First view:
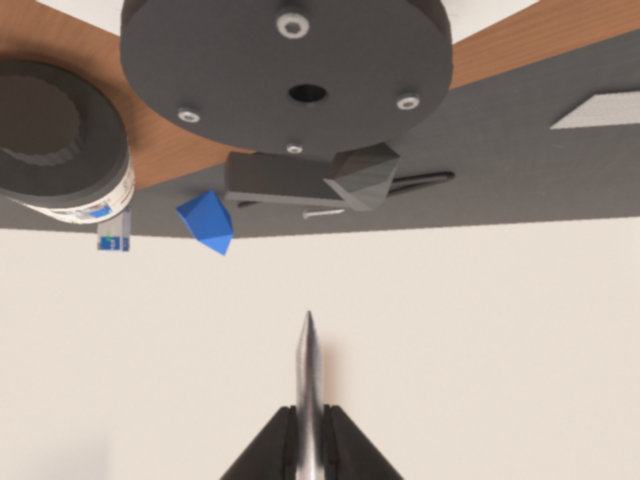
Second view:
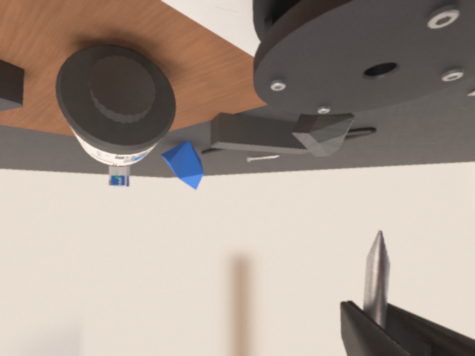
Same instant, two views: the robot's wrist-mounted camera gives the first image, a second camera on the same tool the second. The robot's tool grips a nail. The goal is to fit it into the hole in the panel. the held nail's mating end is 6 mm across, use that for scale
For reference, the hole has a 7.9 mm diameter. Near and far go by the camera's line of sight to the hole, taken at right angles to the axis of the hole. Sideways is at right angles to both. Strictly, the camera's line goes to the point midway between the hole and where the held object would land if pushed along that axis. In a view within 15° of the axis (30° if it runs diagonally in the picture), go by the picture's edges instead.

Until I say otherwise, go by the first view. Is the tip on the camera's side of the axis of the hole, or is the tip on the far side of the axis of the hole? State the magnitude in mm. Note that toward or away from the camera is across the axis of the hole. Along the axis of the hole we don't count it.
2.8 mm to the far side
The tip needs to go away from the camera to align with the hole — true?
No
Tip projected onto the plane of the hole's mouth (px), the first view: (308, 103)
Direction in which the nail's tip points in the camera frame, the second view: [0.00, -0.99, -0.12]
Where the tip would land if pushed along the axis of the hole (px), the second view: (374, 76)
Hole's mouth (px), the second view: (379, 71)
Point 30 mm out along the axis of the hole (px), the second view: (384, 177)
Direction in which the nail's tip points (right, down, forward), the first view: [0.00, -0.99, -0.12]
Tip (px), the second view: (380, 230)
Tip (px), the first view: (308, 311)
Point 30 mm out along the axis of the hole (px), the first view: (308, 239)
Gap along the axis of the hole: 45.0 mm
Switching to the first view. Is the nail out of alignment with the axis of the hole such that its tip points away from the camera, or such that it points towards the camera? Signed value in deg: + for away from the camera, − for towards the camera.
-10
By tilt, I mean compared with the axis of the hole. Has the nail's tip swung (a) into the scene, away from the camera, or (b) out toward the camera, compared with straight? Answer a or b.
b
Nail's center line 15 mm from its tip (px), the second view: (376, 280)
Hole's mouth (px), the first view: (307, 96)
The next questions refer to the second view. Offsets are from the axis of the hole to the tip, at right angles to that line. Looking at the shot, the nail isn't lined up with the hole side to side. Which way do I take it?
Right
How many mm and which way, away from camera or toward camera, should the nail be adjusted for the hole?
2.4 mm toward the camera.
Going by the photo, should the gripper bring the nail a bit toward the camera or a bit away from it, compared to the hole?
A bit toward the camera, 2.4 mm.
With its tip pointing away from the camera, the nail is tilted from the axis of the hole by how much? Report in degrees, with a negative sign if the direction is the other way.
-9
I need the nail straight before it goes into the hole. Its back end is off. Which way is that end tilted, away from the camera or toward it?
Away from the camera.
